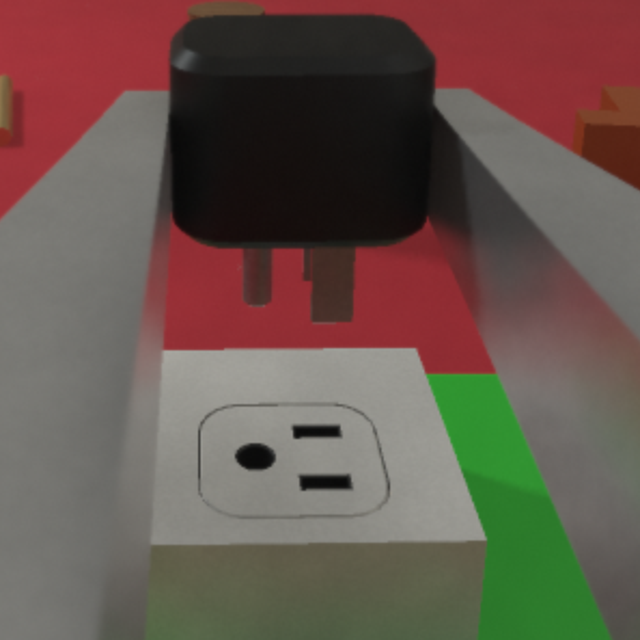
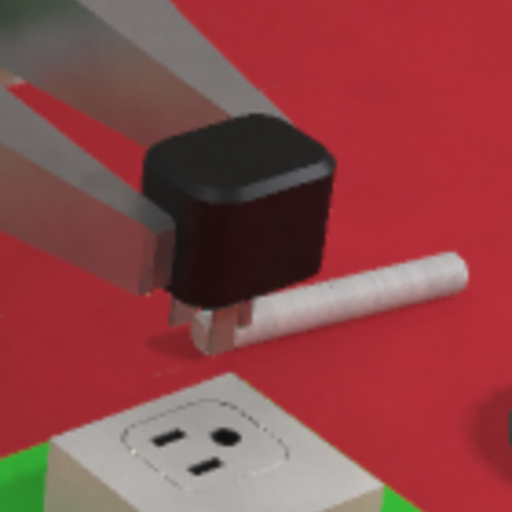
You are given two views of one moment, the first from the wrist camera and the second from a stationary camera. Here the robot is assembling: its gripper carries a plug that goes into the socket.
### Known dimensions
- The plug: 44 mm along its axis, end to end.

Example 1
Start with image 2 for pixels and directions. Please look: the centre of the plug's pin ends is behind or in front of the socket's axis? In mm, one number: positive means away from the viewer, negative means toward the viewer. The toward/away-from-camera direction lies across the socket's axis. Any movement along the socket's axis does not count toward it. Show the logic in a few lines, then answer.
Image 2: bottom at [219, 331], socket at [205, 445]
Image 1: bottom at [294, 300], socket at [290, 456]
Let g be the gap along the axis, d the offset away from image 2's camera, and s the offset to the right in image 2
s ≈ 0.1 mm
In image 2 it looks 24.2 mm out along the axis: 0.83 g + 0.56 d = 24.2
In image 1 it looks 23.0 mm out along the axis: 0.78 g - 0.49 d + 0.38 s = 23.0
Solving: g = 29.3 mm, d = -0.2 mm
Answer: -0.2
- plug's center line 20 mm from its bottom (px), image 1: [296, 183]
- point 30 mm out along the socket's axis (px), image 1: [294, 296]
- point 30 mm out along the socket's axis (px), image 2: [219, 327]
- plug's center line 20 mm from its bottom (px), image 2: [229, 250]
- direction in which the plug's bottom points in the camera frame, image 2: [-0.07, 0.86, 0.50]
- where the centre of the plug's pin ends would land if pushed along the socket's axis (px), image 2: [205, 445]
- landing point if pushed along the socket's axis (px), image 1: [290, 455]

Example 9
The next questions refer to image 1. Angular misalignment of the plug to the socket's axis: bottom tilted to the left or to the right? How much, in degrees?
0°
